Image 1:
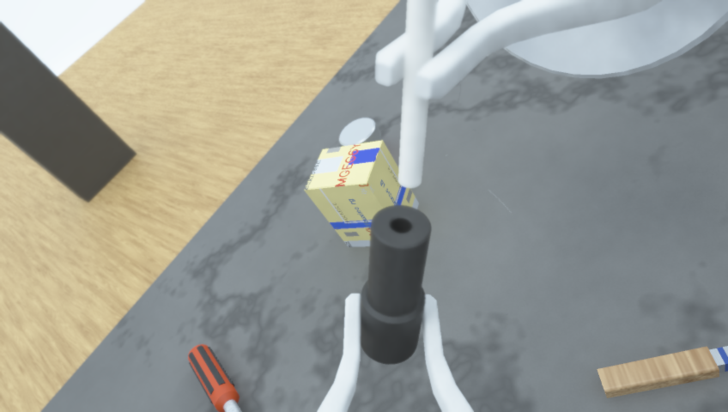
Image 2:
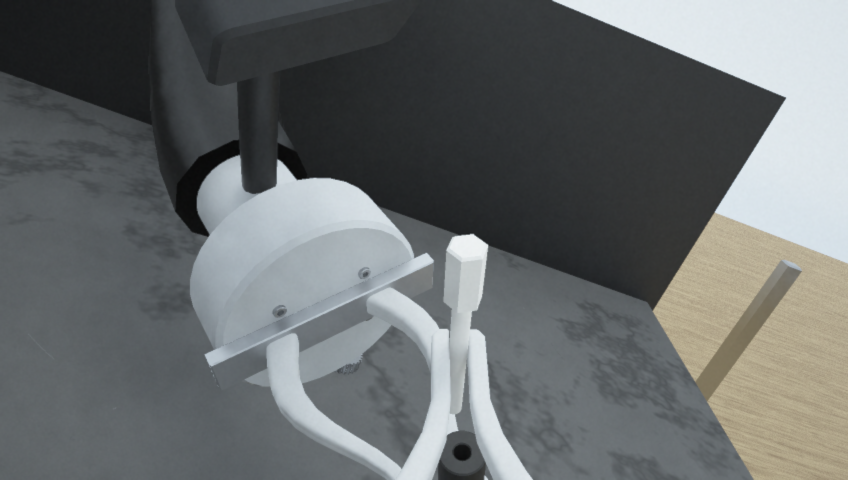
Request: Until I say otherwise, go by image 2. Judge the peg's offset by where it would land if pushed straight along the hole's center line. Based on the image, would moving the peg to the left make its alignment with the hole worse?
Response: Yes
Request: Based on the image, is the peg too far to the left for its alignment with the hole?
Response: Yes
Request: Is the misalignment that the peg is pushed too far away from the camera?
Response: Yes
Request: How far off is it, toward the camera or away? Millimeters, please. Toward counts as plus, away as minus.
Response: -3.1 mm
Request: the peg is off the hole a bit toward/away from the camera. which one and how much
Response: away, 3.1 mm
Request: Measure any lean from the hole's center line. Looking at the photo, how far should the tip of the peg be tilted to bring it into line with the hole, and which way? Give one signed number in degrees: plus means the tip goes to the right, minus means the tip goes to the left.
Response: 2.2°
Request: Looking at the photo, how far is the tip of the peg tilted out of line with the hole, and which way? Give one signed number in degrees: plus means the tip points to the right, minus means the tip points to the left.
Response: -2.2°
